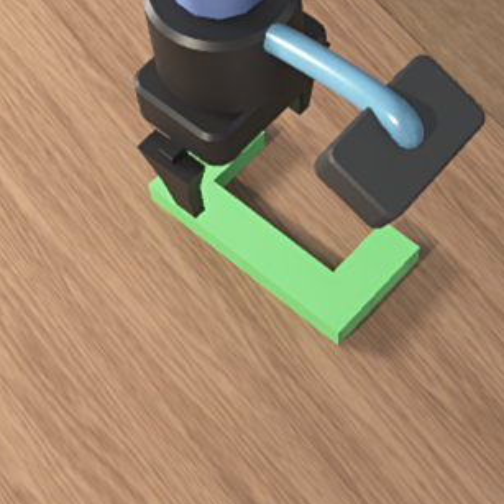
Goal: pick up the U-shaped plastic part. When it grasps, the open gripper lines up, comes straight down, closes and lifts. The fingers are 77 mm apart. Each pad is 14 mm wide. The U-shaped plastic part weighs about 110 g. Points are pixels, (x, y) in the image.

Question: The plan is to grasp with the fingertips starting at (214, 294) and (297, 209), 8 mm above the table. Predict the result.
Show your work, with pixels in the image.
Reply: Way in: clear.
The fingers overlap it by 10 mm from their tips.
Width at the pads: 27 mm
Once gripped, the pads press on it head-on.
Weight: about 110 g
Center of mass: (272, 232), 15 mm horizontally from the middle of where it's gripped
The pads can hold that.
Answer: It's held firmly, and lifts cleanly.
